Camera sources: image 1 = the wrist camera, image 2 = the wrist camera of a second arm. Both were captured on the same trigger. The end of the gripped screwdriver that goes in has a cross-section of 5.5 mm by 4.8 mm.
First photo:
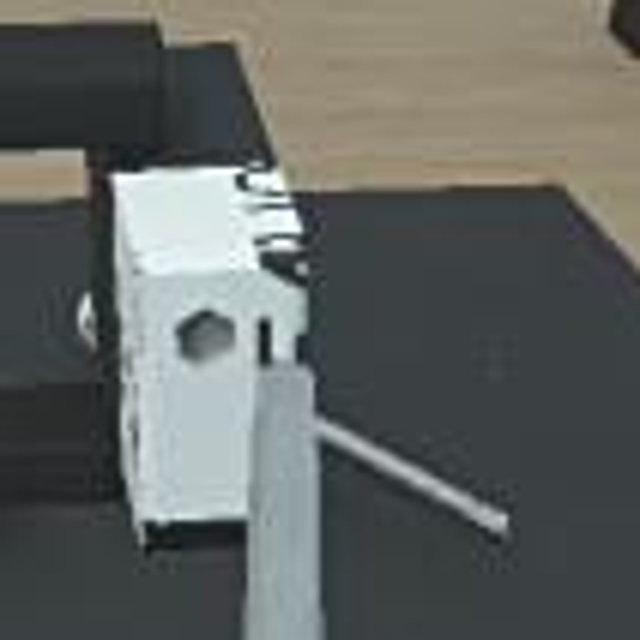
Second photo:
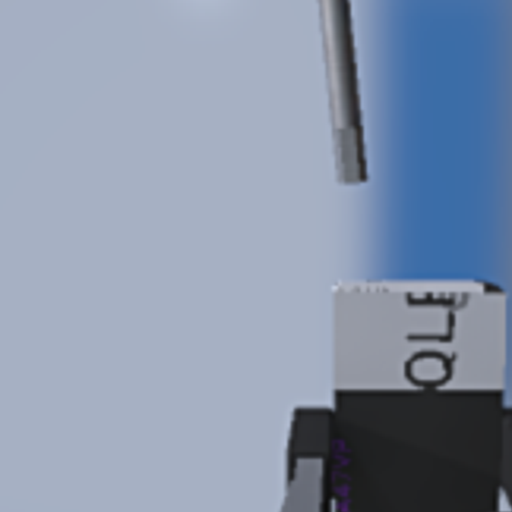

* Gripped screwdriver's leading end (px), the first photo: x=284, y=387
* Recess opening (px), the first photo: x=205, y=339
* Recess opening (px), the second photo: x=376, y=282
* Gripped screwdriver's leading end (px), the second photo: x=352, y=182
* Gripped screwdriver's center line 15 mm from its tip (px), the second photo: x=344, y=99
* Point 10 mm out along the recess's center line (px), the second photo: x=376, y=225
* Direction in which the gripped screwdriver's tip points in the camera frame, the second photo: [0.10, 0.95, 0.31]
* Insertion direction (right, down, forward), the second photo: [0.00, 0.99, 0.16]
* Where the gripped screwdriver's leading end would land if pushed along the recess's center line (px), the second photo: x=352, y=281
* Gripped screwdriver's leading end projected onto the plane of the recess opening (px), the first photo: x=253, y=291
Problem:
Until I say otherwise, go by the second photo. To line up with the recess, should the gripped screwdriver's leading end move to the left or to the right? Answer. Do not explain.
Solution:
Right
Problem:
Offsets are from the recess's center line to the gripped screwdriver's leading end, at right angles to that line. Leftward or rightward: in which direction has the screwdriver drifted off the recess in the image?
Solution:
Leftward
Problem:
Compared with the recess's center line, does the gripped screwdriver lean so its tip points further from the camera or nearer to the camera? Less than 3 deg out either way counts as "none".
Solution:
Further
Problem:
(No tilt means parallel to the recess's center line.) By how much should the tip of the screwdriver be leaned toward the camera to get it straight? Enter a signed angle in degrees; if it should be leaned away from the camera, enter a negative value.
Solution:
9°
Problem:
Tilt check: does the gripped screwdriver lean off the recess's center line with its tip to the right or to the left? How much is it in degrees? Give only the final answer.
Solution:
5 deg right
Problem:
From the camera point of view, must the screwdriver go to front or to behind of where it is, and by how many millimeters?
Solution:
To front, 4.3 mm
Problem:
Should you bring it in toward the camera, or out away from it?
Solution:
In toward the camera
